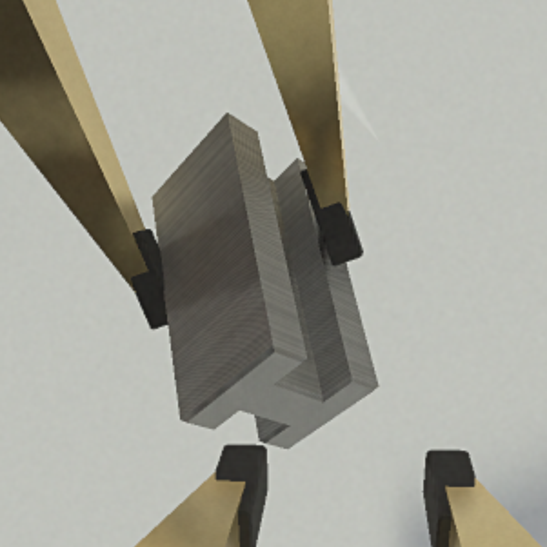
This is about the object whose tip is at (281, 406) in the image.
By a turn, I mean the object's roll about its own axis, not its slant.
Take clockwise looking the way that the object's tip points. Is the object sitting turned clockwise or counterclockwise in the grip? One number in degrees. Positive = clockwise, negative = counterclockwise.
28.5

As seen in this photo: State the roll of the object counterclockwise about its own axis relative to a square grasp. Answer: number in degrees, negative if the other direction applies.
28.5

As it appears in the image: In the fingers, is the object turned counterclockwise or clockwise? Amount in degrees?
counterclockwise, 28.5°
